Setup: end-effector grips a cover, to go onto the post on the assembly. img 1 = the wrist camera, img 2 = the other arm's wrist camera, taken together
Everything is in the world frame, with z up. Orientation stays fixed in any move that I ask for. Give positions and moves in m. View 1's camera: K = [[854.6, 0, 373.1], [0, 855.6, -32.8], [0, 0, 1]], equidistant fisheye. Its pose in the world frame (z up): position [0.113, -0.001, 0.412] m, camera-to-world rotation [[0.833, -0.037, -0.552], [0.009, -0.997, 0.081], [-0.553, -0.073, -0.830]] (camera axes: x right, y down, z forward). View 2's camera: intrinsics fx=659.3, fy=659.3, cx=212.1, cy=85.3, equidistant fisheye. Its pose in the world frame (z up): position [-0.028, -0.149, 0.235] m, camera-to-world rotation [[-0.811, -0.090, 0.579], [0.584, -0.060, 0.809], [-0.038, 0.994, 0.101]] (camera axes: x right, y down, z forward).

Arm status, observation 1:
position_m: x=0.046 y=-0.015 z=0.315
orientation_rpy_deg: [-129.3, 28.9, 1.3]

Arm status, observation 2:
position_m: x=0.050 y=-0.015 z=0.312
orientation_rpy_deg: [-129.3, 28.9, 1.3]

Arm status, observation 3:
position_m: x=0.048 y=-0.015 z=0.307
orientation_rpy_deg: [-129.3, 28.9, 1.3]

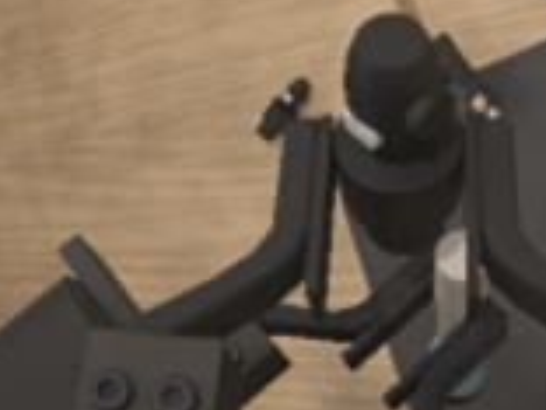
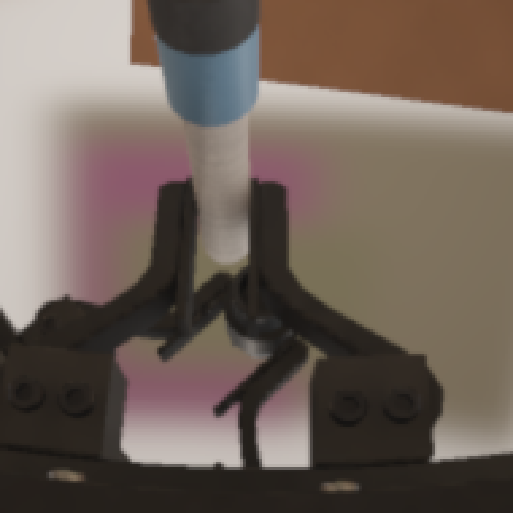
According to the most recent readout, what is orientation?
[-129.3, 28.9, 1.3]
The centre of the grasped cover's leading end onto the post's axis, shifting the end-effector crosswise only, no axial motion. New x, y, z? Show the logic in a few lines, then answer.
Now at x=0.048 y=-0.015 z=0.307
Move by x=0.009 y=0.000 z=-0.004
x: 0.048 + 0.009 = 0.057
y: -0.015 + 0.000 = -0.015
z: 0.307 - 0.004 = 0.303
So: x=0.057 y=-0.015 z=0.303
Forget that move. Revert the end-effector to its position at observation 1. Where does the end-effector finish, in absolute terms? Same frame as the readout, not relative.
x=0.046 y=-0.015 z=0.315
